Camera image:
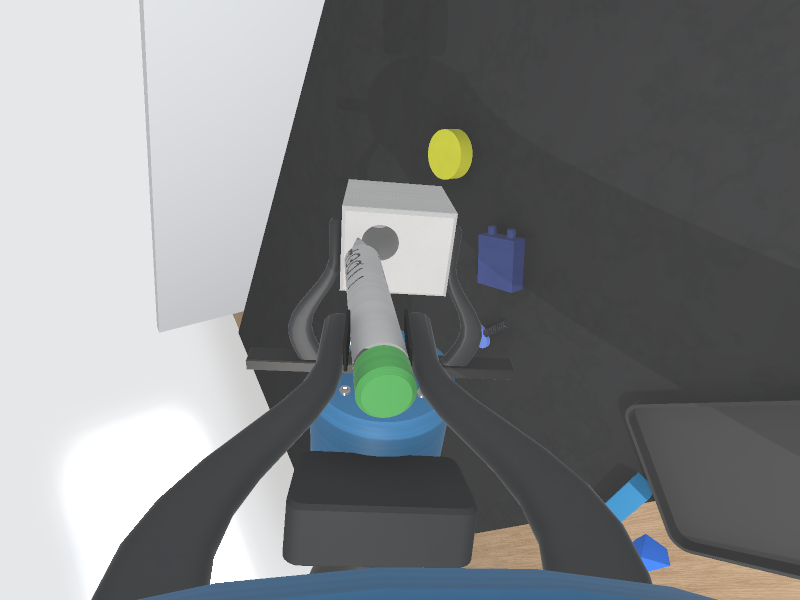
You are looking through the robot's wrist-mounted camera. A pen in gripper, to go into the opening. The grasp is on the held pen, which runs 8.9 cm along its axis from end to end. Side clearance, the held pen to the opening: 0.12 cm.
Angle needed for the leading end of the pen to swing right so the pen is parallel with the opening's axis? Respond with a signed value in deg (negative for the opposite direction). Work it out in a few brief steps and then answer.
Leading end at (358, 239)
50 mm back along its center line: (369, 299)
If it were straight, that would be at (351, 305)
The difference has a component of 17.7 px right
At about 3.97 px/mm, that's 17.7 / 3.97 = 4.5 mm
Its tail end leans asin(4.5 / 50) = 5° that way, so its leading end points left
Answer: 5

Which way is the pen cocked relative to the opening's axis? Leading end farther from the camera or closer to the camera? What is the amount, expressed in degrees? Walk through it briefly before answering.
If it were straight, the pen would be seen about 20° from end-on
It's seen about 18° from end-on
Its tail end leans 20 - 18 = 2° closer to the camera, so its leading end points farther from the camera
Answer: farther, 2°

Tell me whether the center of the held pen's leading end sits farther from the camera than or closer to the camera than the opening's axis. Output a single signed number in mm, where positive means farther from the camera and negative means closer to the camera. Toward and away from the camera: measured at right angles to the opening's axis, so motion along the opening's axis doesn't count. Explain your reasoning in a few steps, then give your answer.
Leading end at (358, 239), opening at (380, 243)
Gap along the axis ≈ 0.2 mm
Pushed straight in, it lands at (358, 239)
Its miss has a component of 3.1 px closer to the camera
Scale that way ≈ 2.66 px/mm
Offset = 3.1 / 2.66 = 1.2 mm
Answer: -1.2
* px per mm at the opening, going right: 2.8
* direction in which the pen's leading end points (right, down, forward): [-0.14, -0.41, 0.90]
